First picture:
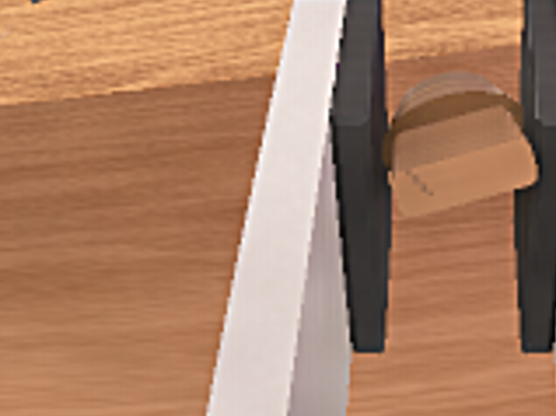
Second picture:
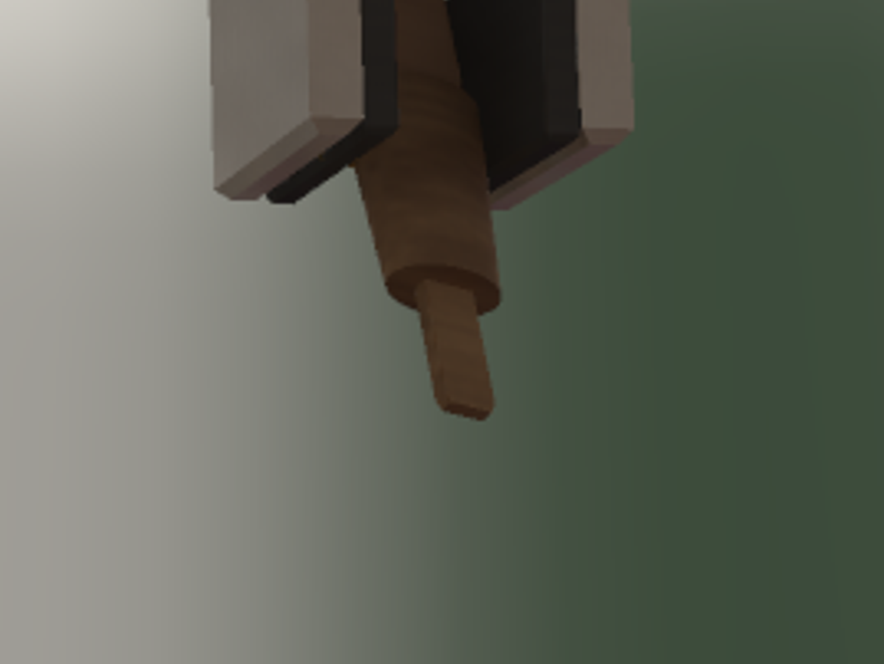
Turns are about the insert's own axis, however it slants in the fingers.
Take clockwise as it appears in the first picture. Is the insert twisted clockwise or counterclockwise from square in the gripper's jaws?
Counterclockwise
